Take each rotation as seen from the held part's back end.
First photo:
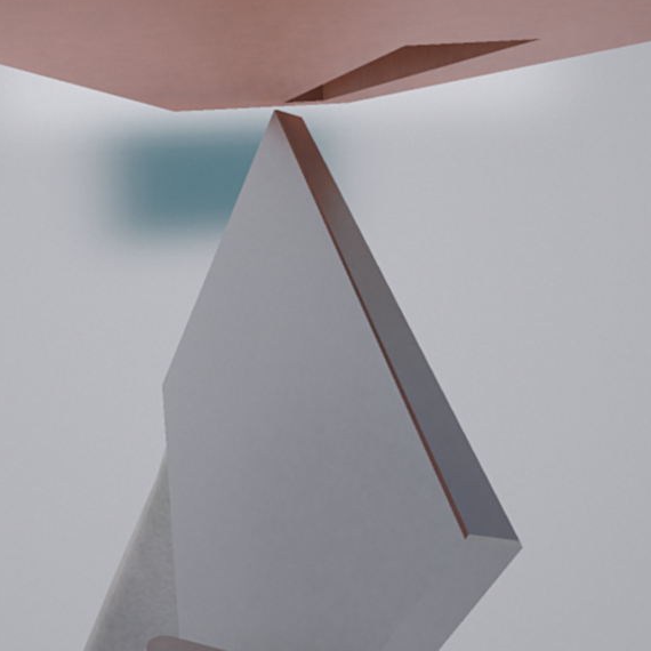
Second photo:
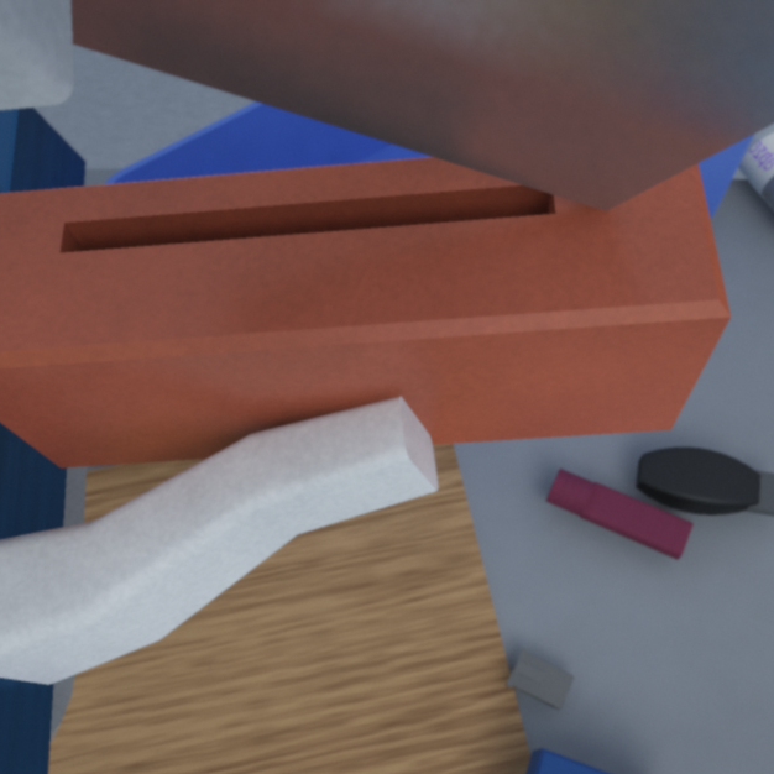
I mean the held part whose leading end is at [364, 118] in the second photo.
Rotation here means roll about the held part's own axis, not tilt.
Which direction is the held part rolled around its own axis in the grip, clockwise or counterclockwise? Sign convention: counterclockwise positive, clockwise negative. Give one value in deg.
-15

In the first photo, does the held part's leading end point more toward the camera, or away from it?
toward
